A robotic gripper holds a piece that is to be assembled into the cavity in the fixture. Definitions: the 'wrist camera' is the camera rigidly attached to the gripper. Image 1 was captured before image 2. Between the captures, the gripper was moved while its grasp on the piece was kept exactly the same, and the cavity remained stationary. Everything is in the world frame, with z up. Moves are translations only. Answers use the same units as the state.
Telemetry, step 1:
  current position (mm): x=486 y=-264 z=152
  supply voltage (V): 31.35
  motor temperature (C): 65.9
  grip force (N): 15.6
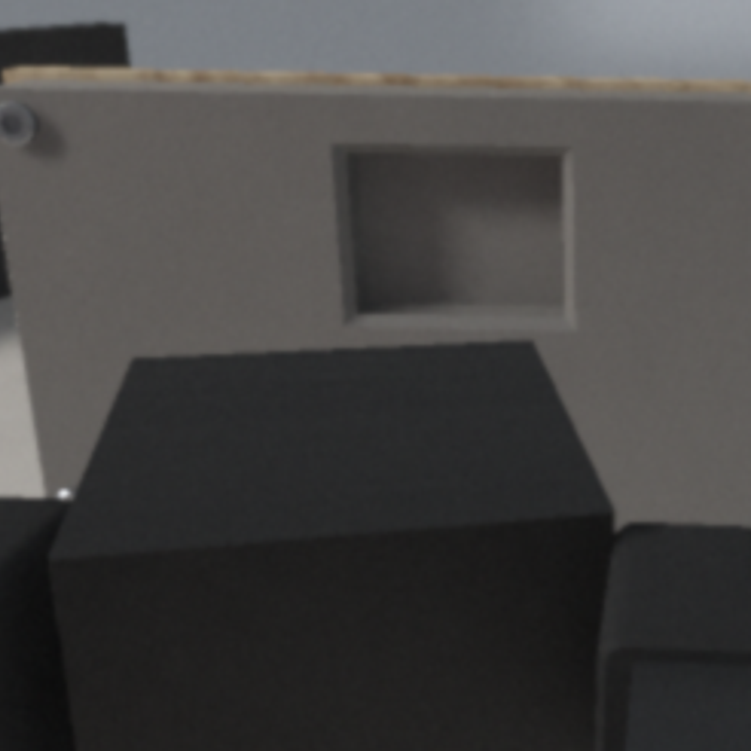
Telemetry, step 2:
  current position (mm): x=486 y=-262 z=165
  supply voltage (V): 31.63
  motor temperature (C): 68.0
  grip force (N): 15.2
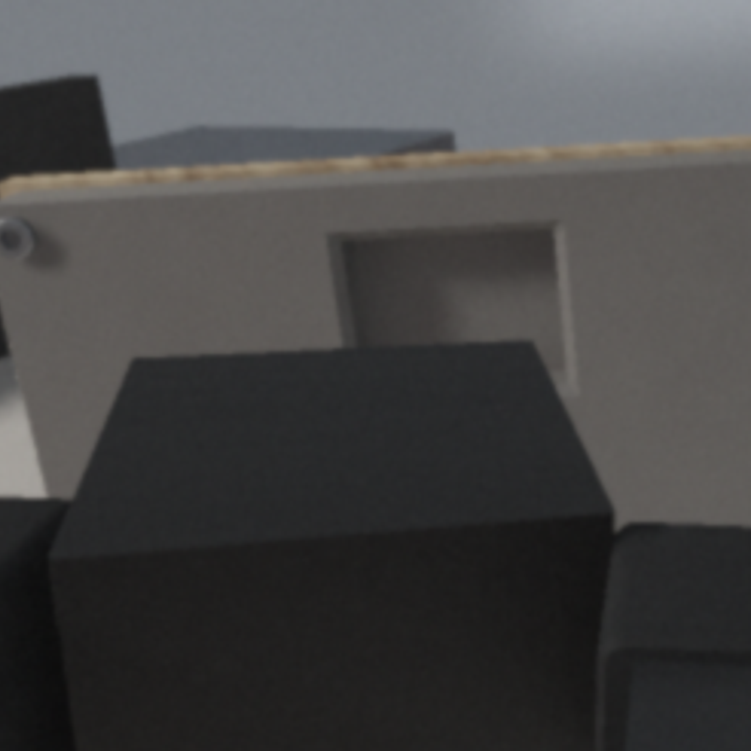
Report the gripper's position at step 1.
x=486 y=-264 z=152
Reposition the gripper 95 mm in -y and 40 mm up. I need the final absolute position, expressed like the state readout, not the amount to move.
x=486 y=-357 z=205
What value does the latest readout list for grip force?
15.2 N
